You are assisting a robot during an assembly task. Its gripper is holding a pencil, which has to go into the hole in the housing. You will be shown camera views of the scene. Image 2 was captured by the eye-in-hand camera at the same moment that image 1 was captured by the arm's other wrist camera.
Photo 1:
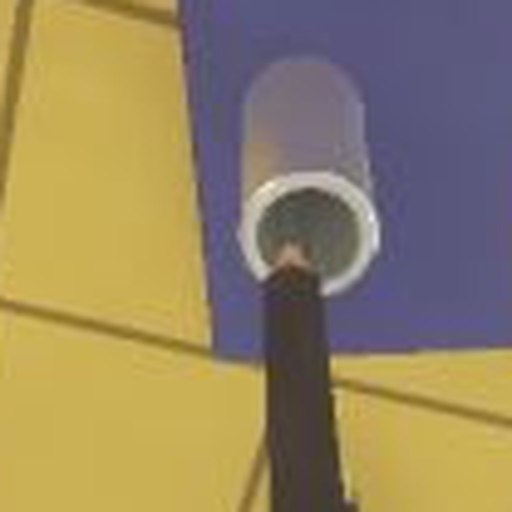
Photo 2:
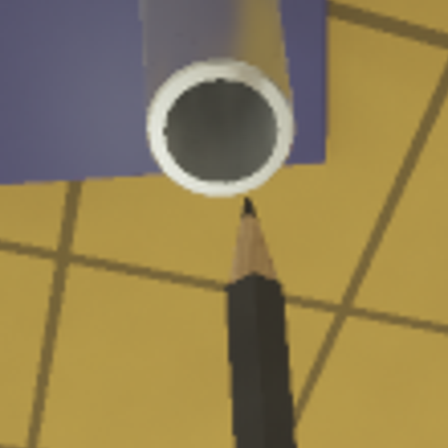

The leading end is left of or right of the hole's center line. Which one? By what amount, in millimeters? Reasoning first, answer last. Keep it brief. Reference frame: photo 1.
Leading end at (288, 240), hole at (308, 237)
Gap along the axis ≈ 7.9 mm
Pushed straight in, it lands at (287, 213)
Its miss has a component of 20.1 px left
Scale that way ≈ 7.27 px/mm
Offset = 20.1 / 7.27 = 2.8 mm
Answer: Left, 2.8 mm
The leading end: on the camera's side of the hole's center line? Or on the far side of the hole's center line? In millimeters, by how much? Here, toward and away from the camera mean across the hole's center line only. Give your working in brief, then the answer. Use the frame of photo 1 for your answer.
Photo 1: leading end at (288, 240), hole at (308, 237)
Photo 2: leading end at (247, 199), hole at (221, 133)
Let g be the gap along the axis, d the offset away from photo 1's camera, and s the offset to the right in photo 1
s ≈ -2.8 mm
In photo 1 it looks 0.2 mm out along the axis: 0.45 g + 0.89 d + 0.01 s = 0.2
In photo 2 it looks 7.7 mm out along the axis: 0.59 g - 0.81 d - 0.02 s = 7.7
Solving: g = 7.9 mm, d = -3.7 mm
Answer: Camera's side, 3.7 mm
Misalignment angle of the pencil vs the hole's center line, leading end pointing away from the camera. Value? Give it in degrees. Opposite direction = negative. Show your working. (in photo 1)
If it were straight, the pencil would be seen about 27° from end-on
It's seen about 23° from end-on
Its back end leans 27 - 23 = 4° towards the camera, so its leading end points away from the camera
Answer: 4
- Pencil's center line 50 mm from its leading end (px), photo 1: (302, 437)
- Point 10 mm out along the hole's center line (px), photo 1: (310, 272)
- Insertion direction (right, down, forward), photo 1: [-0.03, -0.63, 0.78]
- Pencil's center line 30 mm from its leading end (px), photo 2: (261, 389)
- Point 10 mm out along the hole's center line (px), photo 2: (225, 187)
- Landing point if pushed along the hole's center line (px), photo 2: (243, 158)
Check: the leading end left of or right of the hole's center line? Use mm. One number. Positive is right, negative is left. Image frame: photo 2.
2.6
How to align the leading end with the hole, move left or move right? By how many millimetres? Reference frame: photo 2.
Left, 2.6 mm
